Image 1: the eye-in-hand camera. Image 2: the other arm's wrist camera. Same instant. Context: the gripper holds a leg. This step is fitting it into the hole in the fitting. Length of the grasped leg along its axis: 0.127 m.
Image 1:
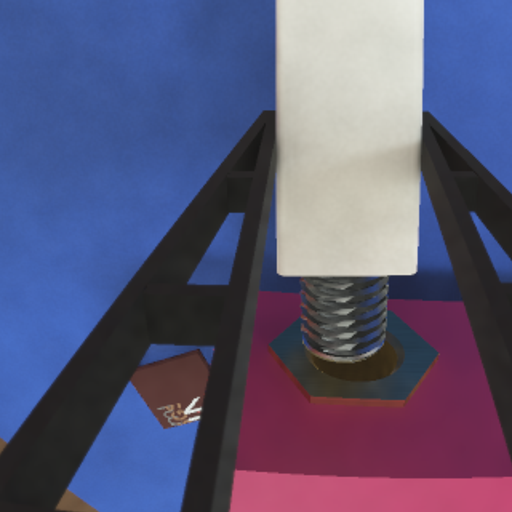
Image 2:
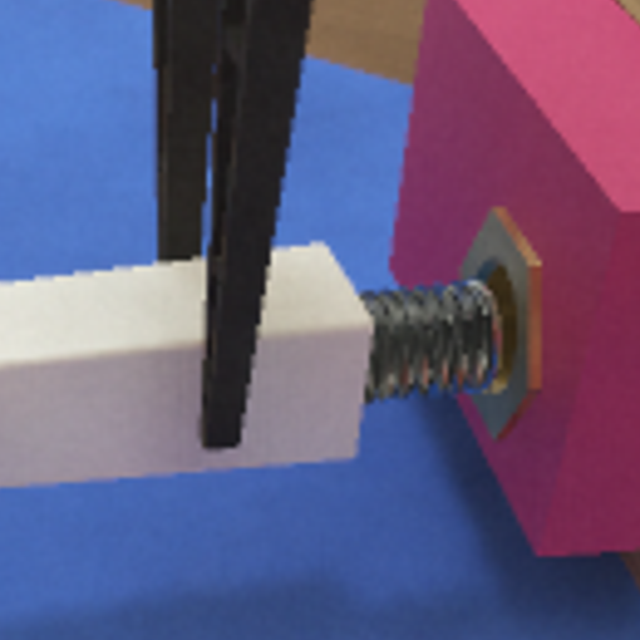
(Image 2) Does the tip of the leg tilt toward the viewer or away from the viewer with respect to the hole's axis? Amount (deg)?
away, 4°
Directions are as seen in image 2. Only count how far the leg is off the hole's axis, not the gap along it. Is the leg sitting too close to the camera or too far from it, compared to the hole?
Too close
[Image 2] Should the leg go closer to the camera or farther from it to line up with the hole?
Farther
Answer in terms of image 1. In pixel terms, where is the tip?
x=343, y=338
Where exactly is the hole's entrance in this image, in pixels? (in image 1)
x=354, y=349
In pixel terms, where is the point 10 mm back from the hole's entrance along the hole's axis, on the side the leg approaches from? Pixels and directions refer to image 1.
x=360, y=306
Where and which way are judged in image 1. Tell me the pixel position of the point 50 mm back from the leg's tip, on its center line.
x=347, y=75
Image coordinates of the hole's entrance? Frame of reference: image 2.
x=493, y=325
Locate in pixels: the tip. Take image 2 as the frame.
x=481, y=335
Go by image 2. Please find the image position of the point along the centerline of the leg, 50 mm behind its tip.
x=131, y=372
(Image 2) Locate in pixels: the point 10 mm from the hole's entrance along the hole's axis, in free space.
x=423, y=330
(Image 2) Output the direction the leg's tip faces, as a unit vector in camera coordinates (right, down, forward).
[0.98, -0.12, 0.14]
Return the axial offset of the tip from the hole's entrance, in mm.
2 mm
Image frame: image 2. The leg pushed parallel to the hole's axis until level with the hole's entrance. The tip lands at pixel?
x=498, y=334
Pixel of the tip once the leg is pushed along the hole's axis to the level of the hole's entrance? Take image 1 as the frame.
x=342, y=348
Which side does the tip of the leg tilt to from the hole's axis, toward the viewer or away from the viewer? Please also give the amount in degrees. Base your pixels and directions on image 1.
away, 1°
